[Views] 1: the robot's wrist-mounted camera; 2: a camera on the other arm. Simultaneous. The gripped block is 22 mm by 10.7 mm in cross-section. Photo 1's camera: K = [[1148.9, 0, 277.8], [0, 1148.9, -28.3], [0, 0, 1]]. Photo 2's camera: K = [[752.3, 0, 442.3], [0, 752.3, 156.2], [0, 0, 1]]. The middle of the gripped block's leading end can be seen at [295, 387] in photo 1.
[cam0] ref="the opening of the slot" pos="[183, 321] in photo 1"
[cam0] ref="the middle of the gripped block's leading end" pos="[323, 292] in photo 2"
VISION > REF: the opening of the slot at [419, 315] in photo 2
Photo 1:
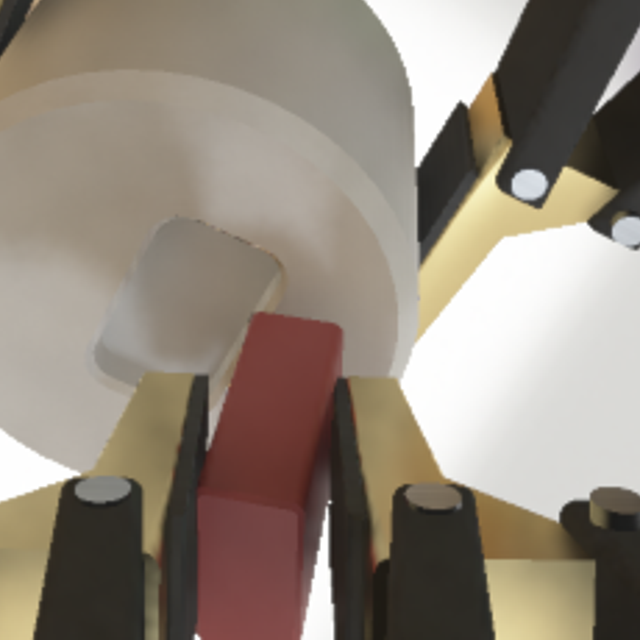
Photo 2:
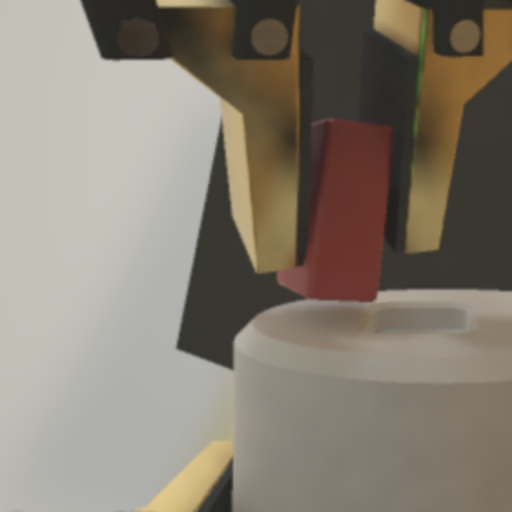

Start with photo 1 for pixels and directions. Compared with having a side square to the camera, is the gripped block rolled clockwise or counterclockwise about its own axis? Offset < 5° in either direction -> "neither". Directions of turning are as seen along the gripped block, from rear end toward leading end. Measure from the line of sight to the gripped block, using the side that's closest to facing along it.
counterclockwise
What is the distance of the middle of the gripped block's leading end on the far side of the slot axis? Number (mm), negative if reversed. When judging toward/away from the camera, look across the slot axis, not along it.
3.3
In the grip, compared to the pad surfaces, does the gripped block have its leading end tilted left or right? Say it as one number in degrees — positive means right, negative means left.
11
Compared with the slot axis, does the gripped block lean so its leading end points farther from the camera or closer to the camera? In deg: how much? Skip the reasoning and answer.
closer, 1°
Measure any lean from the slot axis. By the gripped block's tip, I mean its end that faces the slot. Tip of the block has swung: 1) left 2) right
2
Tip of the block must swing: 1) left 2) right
1
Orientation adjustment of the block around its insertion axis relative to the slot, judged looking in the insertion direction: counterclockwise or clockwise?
clockwise
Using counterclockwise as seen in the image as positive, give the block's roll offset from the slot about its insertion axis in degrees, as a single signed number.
24
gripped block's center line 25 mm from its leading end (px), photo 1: [249, 571]
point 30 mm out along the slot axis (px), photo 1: [130, 533]
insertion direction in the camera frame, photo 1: [0.10, -0.40, 0.91]
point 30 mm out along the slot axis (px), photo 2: [419, 125]
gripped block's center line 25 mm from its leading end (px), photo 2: [340, 134]
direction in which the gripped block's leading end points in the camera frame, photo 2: [-0.09, 0.99, -0.09]
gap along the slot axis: 3.8 mm
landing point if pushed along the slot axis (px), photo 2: [323, 316]
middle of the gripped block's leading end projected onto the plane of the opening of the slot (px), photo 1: [298, 364]
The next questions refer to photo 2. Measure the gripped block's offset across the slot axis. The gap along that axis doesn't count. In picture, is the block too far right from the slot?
No
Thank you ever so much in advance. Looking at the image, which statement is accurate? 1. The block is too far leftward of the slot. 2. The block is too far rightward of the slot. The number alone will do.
1
